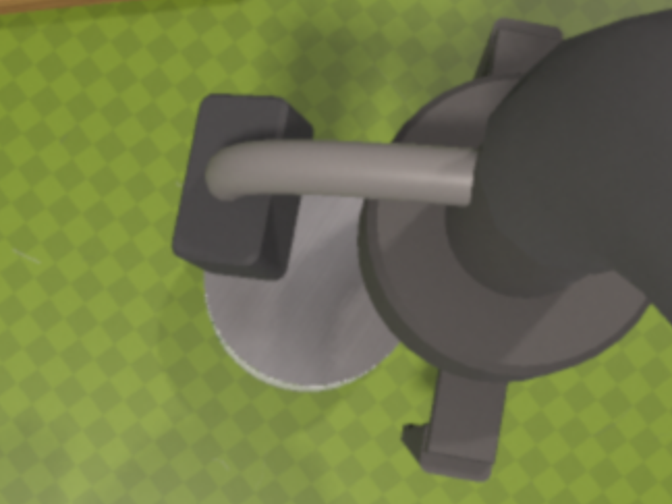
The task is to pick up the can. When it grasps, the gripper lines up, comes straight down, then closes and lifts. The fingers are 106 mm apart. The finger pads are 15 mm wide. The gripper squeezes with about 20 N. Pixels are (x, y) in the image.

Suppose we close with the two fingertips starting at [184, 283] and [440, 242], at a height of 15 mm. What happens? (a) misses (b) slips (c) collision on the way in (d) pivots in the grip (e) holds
e
